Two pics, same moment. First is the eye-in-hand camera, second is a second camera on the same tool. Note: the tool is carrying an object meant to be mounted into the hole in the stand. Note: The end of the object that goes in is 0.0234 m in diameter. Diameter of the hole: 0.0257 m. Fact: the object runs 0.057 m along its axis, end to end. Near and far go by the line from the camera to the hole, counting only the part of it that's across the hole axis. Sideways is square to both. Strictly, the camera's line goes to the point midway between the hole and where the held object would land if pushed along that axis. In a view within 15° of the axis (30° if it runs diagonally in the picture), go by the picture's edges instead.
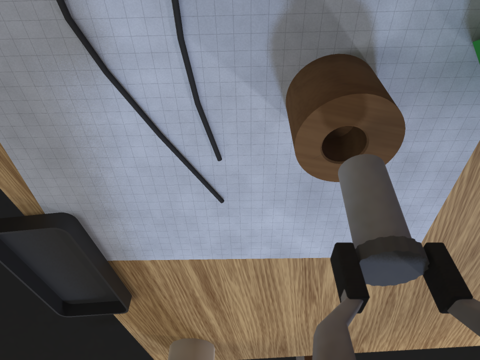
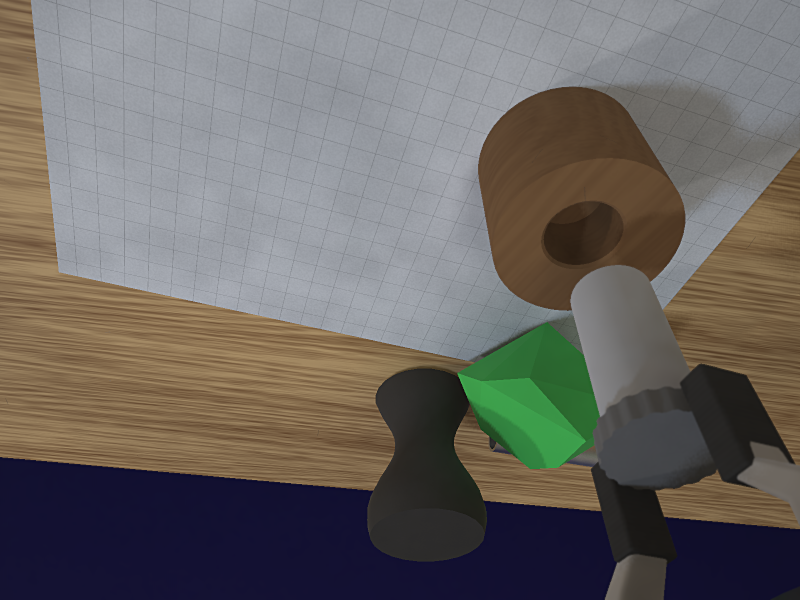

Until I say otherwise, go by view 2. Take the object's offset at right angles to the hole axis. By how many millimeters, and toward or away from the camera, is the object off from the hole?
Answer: 3.8 mm away from the camera.

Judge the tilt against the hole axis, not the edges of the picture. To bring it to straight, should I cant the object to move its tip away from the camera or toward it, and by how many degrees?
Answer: Tip toward the camera, 4.8°

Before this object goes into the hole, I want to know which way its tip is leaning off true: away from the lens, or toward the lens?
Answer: Away from the lens

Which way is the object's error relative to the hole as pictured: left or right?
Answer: Right

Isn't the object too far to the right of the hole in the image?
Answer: Yes

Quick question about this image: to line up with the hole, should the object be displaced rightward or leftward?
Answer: It should be displaced leftward.
